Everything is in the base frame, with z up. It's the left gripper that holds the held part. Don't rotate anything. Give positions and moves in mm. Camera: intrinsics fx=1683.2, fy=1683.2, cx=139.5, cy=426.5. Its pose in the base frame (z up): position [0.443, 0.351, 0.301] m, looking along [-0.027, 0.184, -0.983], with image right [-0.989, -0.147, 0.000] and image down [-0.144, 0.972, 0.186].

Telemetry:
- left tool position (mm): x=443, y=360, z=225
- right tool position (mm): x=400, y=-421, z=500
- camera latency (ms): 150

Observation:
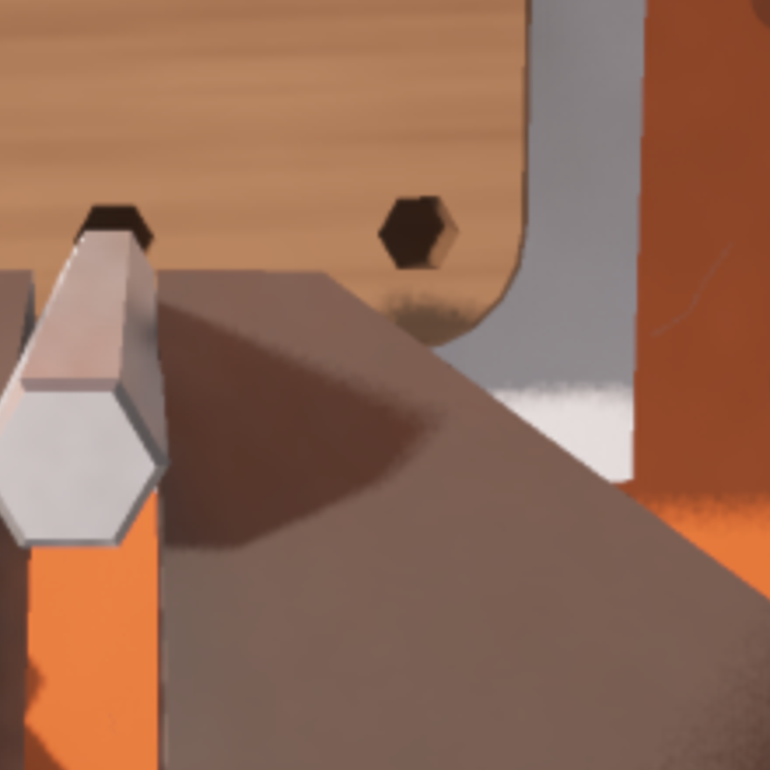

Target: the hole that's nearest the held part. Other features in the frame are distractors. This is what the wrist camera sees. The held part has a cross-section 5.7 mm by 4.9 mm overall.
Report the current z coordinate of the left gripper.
225 mm

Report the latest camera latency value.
150 ms
